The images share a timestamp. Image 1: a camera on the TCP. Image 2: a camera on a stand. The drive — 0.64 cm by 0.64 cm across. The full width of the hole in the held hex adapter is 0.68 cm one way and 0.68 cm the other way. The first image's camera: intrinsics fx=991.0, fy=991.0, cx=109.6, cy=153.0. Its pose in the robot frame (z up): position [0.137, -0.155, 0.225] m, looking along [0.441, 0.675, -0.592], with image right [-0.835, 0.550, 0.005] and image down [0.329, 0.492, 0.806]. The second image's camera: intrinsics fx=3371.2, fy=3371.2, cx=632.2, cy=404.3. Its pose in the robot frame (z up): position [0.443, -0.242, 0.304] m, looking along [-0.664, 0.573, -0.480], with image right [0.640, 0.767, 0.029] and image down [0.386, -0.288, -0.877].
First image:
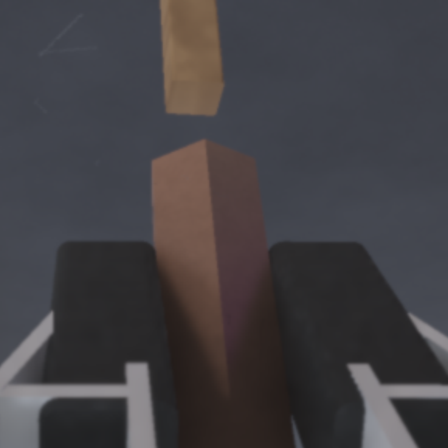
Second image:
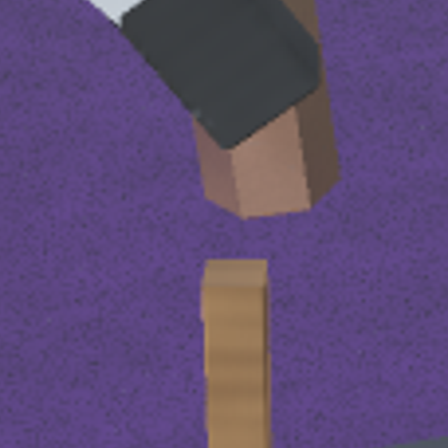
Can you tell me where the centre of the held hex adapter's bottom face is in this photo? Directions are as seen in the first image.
(202, 177)
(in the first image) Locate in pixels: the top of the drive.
(194, 98)
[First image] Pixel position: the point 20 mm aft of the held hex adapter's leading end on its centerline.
(214, 316)
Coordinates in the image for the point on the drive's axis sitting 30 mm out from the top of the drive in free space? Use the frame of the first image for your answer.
(210, 319)
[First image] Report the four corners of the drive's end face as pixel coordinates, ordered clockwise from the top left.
(172, 79), (224, 82), (215, 115), (165, 112)
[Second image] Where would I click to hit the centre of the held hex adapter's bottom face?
(273, 190)
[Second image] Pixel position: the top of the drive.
(235, 272)
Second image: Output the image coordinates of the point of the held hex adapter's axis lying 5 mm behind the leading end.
(266, 146)
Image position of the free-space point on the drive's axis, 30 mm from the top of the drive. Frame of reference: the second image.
(226, 1)
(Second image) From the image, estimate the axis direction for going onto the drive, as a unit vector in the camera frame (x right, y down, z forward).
[-0.03, 0.88, 0.48]
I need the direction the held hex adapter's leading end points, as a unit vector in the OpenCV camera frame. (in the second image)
[0.09, 0.87, 0.49]
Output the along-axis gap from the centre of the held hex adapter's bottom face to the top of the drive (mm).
8.9
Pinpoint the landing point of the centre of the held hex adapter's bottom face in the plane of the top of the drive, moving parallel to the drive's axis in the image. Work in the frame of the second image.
(275, 268)
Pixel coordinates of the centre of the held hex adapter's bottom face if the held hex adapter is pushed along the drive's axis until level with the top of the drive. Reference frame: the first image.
(197, 119)
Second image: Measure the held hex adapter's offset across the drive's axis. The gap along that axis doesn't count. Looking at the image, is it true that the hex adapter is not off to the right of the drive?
No
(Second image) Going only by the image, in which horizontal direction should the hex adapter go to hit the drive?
Leftward
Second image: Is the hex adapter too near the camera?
No
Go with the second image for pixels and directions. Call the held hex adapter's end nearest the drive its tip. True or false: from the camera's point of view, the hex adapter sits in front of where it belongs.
False
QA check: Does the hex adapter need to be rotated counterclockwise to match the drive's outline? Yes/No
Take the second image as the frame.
No
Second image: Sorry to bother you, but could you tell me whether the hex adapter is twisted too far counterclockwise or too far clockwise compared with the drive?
Counterclockwise
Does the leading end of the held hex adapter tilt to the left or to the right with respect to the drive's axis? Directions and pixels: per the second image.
Right
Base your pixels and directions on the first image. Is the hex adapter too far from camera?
Yes
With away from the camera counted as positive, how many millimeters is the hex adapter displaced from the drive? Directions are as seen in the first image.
4.2 mm
